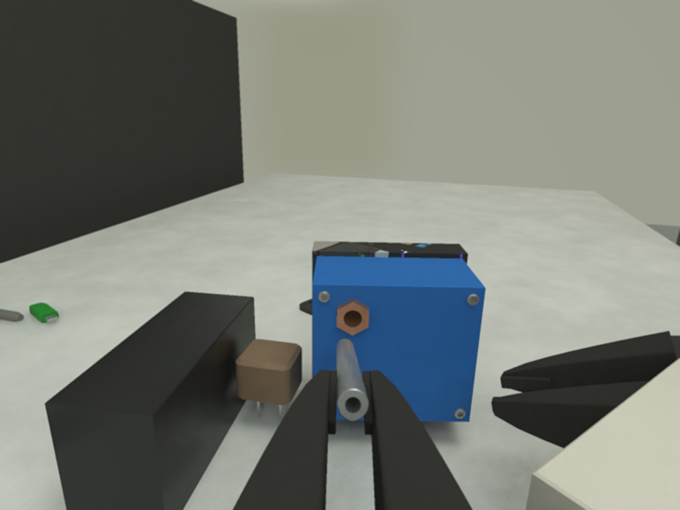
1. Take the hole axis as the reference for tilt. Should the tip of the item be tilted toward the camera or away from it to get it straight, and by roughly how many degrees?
Toward the camera, 20°
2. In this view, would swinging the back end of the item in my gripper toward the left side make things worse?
No
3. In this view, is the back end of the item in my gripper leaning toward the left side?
No
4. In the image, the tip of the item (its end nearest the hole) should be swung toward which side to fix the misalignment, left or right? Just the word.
right
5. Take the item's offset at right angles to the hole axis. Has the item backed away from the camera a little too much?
Yes
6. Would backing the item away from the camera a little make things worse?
Yes
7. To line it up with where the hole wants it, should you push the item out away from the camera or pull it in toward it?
Pull in
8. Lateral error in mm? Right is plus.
-4.0 mm
